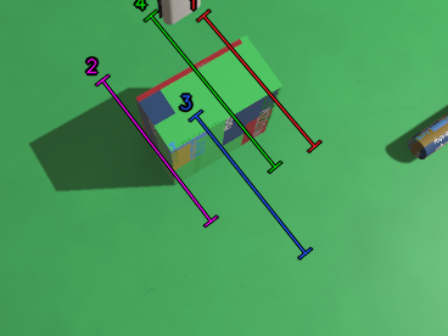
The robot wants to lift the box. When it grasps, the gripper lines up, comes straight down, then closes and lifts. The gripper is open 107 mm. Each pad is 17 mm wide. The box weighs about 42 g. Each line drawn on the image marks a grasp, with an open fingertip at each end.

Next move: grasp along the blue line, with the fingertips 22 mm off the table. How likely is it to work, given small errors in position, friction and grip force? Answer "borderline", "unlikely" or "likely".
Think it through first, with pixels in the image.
Open fingertips: (195, 115) and (305, 253)
Way in: a finger hits the box at (183, 92).
Answer: unlikely
